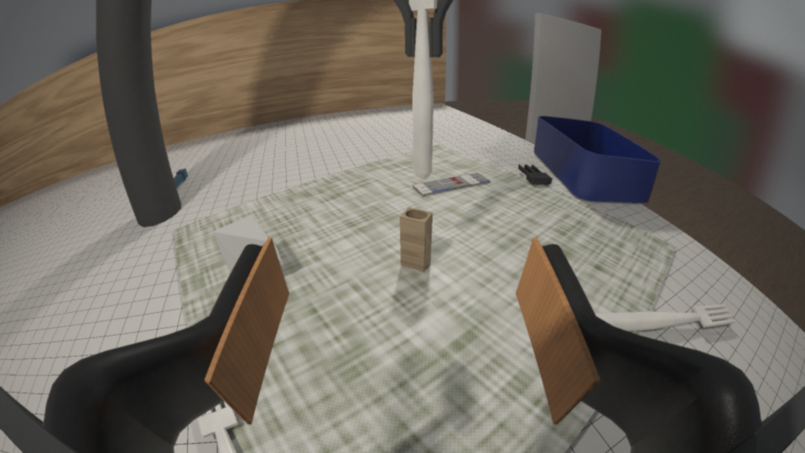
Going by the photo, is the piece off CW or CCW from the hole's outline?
It's off 25.7° CW.
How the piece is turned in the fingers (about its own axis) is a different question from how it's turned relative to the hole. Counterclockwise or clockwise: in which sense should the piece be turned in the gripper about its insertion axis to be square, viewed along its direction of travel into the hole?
Counterclockwise
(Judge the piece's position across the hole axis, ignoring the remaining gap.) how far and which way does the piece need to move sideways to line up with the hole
3 mm left
